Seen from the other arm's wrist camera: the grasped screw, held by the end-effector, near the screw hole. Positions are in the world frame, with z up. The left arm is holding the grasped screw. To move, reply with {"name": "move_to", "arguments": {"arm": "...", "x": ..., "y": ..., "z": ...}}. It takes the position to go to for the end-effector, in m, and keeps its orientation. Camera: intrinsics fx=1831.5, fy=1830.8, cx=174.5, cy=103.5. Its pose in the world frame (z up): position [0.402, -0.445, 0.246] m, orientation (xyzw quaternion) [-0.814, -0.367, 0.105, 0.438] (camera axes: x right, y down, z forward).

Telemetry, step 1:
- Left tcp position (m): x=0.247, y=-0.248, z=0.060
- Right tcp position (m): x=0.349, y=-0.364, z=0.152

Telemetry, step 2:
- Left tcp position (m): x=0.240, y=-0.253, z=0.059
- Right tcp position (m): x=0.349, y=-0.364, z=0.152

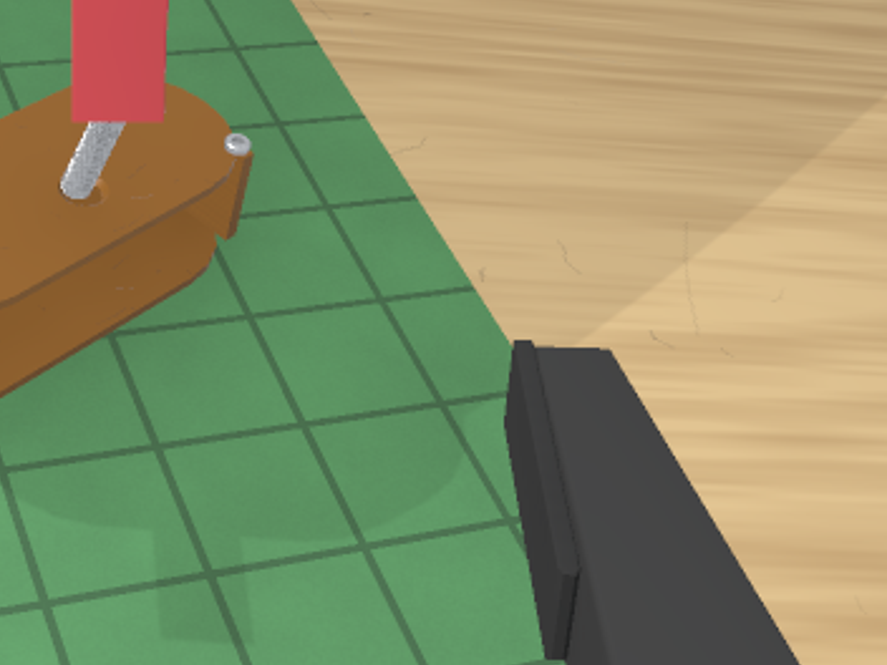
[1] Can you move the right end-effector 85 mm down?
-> {"name": "move_to", "arguments": {"arm": "right", "x": 0.349, "y": -0.364, "z": 0.067}}
